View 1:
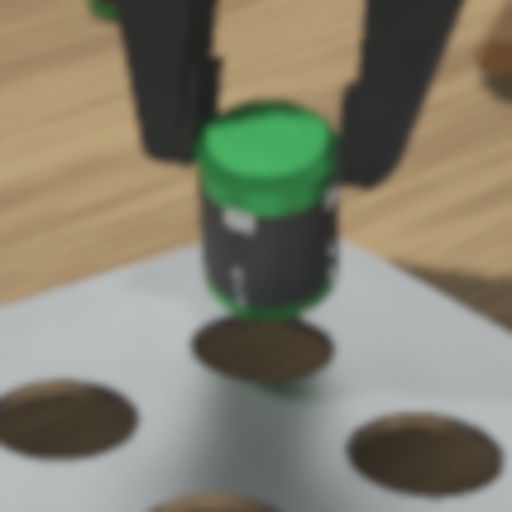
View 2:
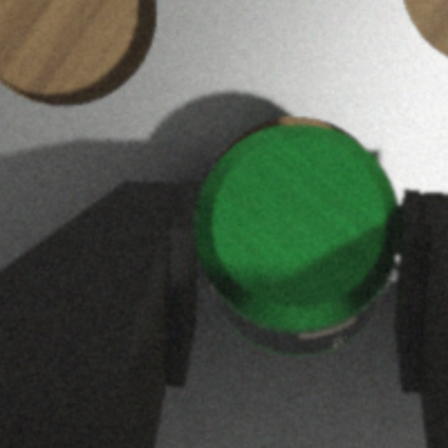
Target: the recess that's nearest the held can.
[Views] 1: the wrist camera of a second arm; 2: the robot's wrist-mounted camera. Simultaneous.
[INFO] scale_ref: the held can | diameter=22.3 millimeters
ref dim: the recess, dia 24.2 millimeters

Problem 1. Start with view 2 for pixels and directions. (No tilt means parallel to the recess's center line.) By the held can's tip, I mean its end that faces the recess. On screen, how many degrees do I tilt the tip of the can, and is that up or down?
17°, up

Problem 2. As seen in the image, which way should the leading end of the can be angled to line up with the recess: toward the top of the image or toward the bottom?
top

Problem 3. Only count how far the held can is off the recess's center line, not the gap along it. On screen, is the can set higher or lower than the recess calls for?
lower
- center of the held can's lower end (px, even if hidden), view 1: (271, 280)
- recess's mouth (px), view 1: (262, 346)
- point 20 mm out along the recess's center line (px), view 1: (267, 236)
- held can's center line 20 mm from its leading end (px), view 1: (268, 189)
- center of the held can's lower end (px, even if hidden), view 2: (299, 268)
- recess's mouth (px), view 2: (297, 208)
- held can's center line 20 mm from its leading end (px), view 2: (299, 239)
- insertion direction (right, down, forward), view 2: [-0.04, -0.02, 1.00]
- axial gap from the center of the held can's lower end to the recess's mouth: 8.8 mm
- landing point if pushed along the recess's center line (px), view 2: (299, 259)
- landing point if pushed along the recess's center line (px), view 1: (268, 327)

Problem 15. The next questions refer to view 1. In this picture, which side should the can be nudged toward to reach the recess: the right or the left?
It should be nudged toward the left.
